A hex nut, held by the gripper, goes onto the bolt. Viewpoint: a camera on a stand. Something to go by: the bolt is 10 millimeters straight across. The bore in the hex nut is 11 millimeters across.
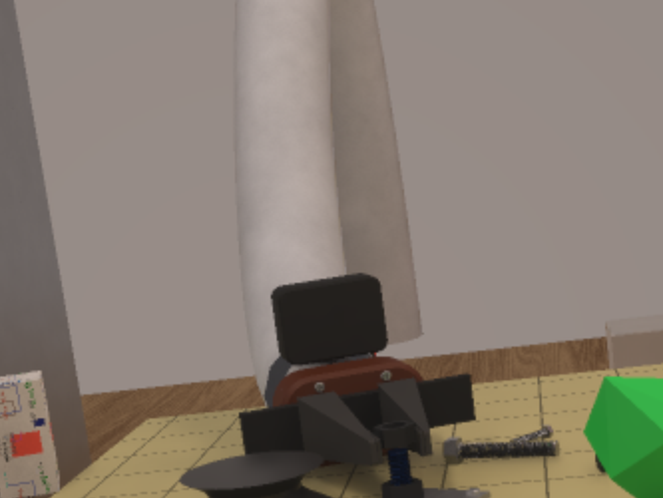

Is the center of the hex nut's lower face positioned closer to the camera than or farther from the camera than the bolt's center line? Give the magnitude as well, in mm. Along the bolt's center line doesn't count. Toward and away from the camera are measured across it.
Can't tell exactly from this view: somewhere between 8 mm closer and 9 mm farther. I'd look again from closer, or from another side.
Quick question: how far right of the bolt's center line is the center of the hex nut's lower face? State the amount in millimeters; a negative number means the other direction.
0
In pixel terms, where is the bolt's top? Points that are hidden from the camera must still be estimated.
(397, 450)
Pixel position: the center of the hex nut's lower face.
(396, 443)
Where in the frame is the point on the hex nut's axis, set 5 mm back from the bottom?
(395, 432)
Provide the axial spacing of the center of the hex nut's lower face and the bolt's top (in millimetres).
3
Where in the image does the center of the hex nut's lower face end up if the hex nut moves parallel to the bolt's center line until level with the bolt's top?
(397, 450)
